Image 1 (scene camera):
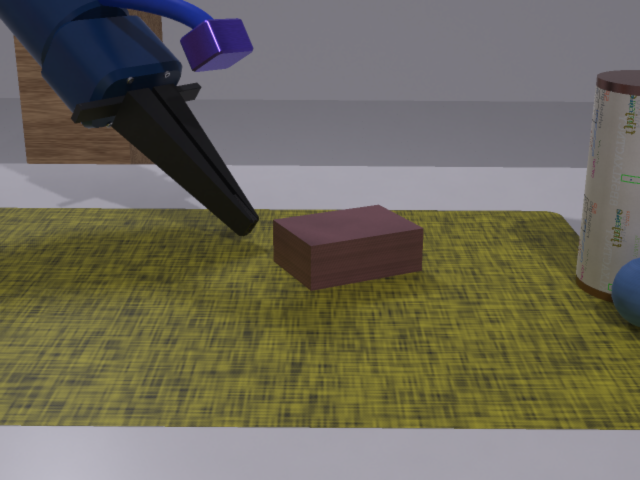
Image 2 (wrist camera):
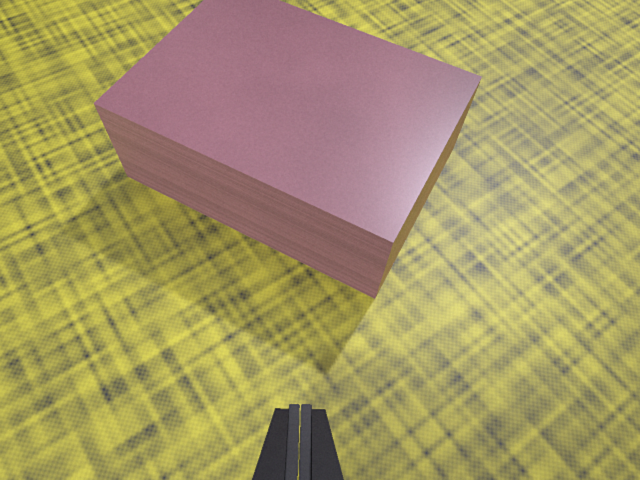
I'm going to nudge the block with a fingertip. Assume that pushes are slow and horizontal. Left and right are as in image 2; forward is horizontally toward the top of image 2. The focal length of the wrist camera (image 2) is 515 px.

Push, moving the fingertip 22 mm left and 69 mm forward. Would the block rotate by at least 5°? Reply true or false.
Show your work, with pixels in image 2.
The push goes from (299, 435) to (219, 153).
In image 2, it goes mostly up.
The center of mass is at (295, 129). Projected to the push's height, it's at (295, 137).
The push's line passes left of the center of mass.
Pushing up, left of the center of mass, turns it clockwise.
Answer: true
